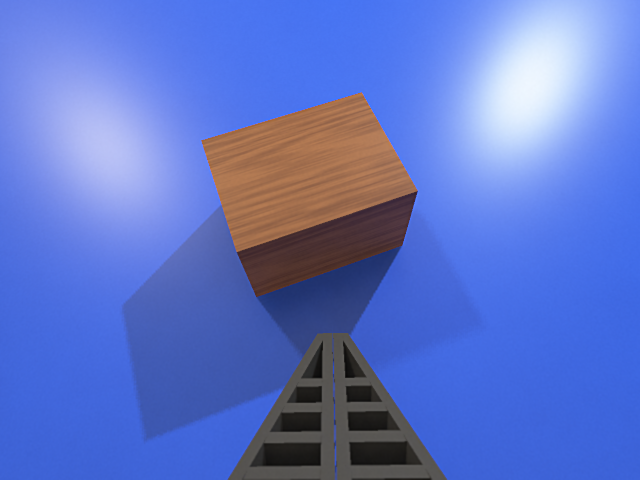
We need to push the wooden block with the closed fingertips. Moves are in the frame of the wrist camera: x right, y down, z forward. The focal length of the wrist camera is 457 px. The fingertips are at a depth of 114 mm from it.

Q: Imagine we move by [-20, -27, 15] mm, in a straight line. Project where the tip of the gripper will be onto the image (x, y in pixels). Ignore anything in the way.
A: [260, 244]

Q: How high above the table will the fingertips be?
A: 10 mm

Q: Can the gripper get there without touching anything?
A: No
